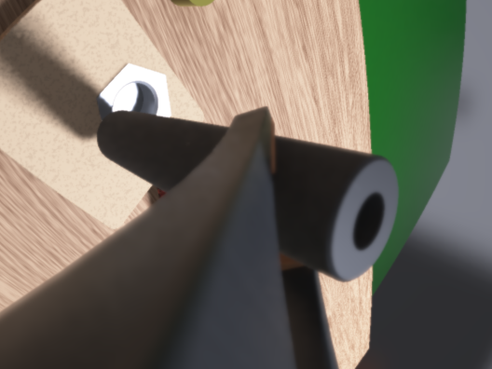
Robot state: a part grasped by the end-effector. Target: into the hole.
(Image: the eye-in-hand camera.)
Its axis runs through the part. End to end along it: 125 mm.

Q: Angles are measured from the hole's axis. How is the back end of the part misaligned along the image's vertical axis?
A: Tilted up

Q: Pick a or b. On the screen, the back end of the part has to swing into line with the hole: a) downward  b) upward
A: a

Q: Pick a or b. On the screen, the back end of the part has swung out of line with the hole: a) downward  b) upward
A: b

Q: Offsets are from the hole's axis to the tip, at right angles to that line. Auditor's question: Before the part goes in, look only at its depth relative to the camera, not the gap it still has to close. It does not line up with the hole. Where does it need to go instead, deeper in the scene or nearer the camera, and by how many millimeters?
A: Deeper in the scene, 9.5 mm

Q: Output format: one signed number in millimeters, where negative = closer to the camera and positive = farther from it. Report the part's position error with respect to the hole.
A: -9.5

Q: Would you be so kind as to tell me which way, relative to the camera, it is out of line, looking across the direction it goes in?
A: Toward the camera

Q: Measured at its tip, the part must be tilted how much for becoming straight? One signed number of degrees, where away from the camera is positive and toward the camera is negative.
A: -10°

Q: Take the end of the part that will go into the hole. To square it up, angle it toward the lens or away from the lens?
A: Toward the lens

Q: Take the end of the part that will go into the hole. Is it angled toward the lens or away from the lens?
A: Away from the lens

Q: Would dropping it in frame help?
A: No
